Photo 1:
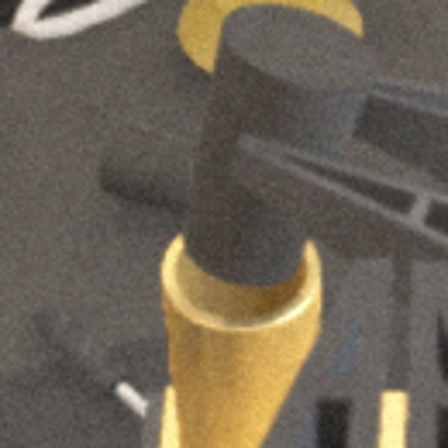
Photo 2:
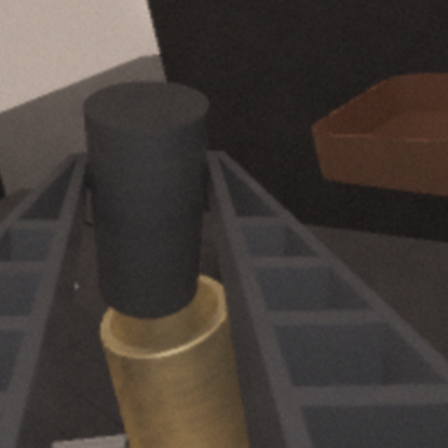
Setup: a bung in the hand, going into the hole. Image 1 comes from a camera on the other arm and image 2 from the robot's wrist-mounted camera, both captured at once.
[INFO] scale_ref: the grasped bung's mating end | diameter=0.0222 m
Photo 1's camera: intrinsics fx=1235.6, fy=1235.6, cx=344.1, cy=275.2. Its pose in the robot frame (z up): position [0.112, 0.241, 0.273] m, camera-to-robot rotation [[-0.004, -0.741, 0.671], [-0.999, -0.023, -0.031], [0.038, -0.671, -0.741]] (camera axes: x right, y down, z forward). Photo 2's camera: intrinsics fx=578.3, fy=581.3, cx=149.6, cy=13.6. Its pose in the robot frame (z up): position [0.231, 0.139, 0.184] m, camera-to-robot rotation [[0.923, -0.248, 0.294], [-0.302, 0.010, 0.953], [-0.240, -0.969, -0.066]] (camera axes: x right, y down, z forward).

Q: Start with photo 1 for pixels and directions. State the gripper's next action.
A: Swing the bung's rear end 14° to the left and 8° toward the viewer, pivoting on its tip. Shift the bung 1.7 mm away from the viewer. Then slide it straight in.
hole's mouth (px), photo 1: (241, 268)
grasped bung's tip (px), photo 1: (241, 247)
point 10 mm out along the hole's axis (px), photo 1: (239, 227)
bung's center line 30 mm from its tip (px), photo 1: (285, 94)
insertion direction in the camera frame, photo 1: [-0.04, 0.67, 0.74]
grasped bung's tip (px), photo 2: (148, 282)
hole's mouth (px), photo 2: (164, 310)
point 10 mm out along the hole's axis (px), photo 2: (152, 264)
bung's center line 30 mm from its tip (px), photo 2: (146, 146)
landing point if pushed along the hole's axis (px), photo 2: (156, 314)
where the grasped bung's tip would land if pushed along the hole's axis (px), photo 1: (242, 275)

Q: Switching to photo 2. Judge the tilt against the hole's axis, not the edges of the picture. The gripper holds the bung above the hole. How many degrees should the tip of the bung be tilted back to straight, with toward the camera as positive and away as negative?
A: +12°

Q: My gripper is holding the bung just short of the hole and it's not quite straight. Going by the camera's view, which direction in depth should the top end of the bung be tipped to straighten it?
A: Away from the camera
